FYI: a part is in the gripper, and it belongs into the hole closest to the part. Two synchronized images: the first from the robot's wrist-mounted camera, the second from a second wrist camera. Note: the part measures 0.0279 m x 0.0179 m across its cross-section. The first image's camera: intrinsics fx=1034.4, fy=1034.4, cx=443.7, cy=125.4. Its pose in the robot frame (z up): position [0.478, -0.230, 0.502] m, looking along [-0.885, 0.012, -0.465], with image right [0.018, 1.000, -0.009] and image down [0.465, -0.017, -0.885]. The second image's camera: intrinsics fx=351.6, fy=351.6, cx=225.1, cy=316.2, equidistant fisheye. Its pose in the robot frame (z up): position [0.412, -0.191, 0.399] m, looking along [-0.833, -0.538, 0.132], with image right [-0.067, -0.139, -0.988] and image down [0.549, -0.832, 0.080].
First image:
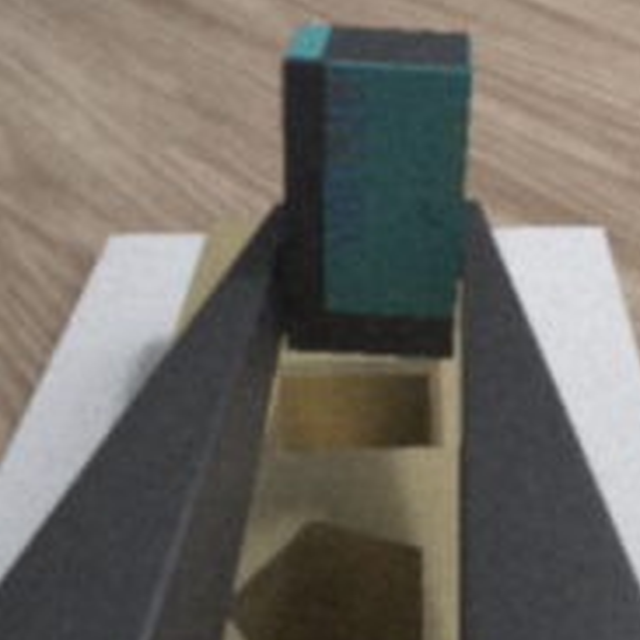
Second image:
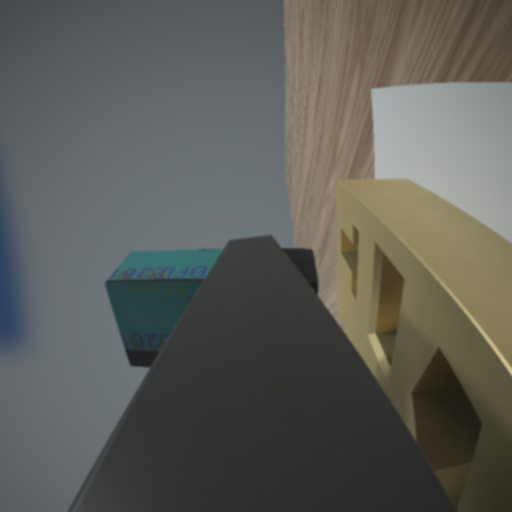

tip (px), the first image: (373, 326)
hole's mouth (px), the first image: (351, 402)
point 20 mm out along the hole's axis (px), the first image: (345, 316)
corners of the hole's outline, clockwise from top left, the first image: (278, 368), (430, 365), (431, 439), (264, 443)
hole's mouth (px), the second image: (383, 312)
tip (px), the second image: (313, 311)
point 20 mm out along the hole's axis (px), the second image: (315, 317)
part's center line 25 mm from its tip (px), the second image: (218, 310)
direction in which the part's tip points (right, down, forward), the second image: [0.99, 0.02, -0.16]
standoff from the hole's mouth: 0.021 m
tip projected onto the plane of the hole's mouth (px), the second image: (390, 305)
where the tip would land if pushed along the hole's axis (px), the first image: (377, 420)
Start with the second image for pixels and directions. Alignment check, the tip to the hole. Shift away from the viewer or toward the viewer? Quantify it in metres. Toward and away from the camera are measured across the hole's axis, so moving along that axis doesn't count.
0.007 m away
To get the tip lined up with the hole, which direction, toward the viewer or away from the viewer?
away
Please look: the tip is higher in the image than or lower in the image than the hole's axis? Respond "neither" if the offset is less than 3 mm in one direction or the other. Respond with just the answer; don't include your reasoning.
neither
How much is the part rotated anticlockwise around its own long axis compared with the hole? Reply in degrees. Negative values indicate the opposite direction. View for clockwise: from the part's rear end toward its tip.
-2
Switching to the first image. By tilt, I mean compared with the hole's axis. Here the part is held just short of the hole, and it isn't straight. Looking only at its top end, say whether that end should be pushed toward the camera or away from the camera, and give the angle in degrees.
Toward the camera, 4°
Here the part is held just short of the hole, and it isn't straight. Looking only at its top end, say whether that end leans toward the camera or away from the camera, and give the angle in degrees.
Away from the camera, 4°
